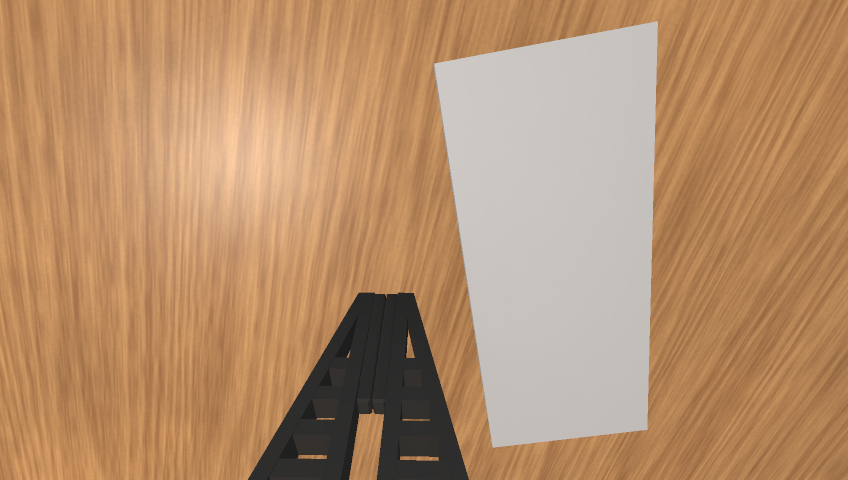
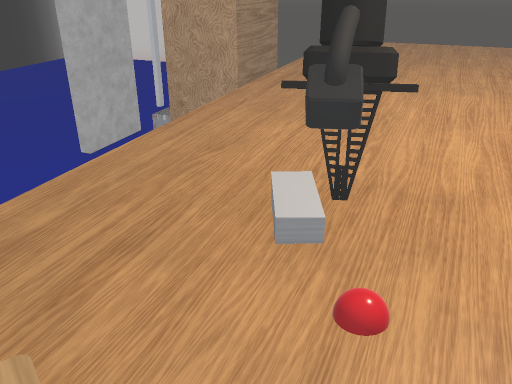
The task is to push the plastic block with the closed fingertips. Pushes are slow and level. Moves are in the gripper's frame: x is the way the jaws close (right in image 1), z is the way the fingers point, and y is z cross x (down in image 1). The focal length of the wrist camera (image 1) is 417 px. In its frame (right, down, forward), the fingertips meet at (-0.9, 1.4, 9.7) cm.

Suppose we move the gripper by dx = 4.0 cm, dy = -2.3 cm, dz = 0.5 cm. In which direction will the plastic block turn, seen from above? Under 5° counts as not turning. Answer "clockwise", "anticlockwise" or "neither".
clockwise

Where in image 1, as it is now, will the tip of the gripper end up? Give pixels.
(573, 204)

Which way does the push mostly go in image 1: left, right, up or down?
right

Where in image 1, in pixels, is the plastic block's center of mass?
(544, 255)

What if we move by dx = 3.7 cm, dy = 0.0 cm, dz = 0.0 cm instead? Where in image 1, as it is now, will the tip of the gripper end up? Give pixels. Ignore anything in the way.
(547, 300)
